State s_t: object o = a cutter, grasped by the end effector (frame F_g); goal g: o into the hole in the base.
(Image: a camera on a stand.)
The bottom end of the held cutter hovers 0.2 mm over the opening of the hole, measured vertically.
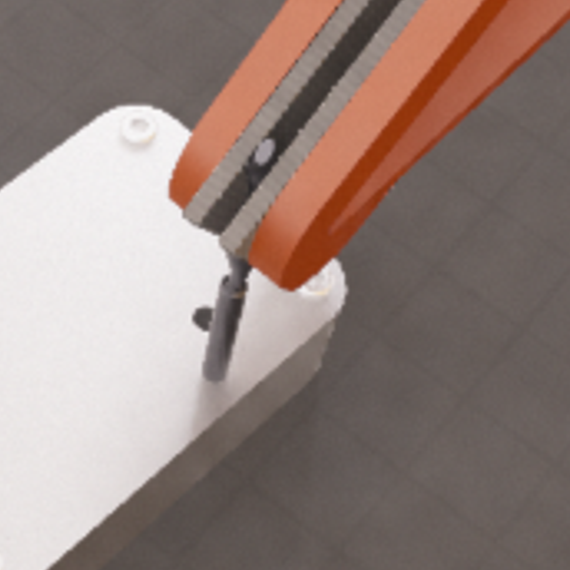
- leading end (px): (214, 371)
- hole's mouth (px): (206, 318)
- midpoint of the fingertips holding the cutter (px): (229, 245)
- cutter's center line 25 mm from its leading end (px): (236, 273)
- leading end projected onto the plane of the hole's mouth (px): (214, 372)

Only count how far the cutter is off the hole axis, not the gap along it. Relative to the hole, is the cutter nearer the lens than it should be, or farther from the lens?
Nearer

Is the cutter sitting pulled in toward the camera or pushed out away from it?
Pulled in toward the camera, 8 mm.

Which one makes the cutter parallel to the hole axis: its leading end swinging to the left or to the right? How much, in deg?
1° left
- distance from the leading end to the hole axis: 8 mm
